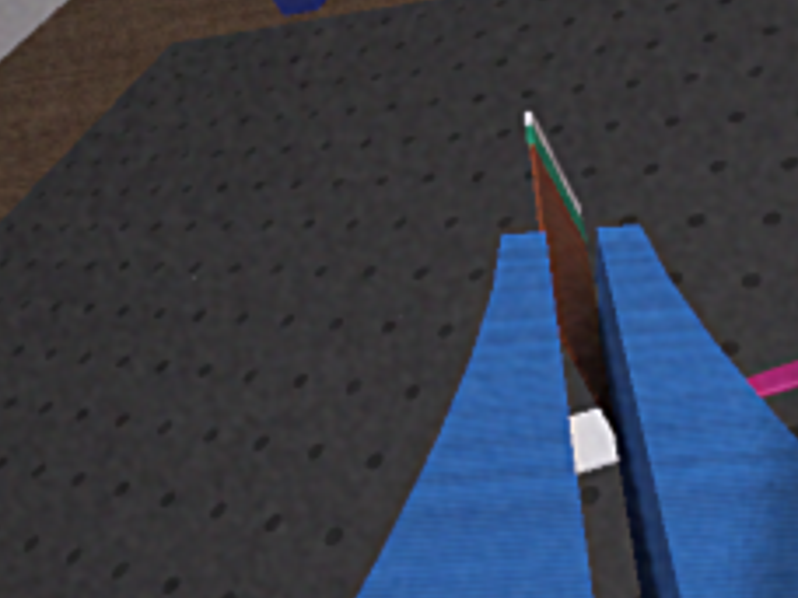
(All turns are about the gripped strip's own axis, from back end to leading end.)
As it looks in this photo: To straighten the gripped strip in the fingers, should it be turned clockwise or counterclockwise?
clockwise
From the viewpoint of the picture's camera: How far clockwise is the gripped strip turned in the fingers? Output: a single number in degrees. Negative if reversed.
-22
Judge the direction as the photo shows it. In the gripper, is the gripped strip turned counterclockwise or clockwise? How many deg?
22 degrees counterclockwise
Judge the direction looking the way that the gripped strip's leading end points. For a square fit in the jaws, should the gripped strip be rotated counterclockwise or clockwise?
clockwise
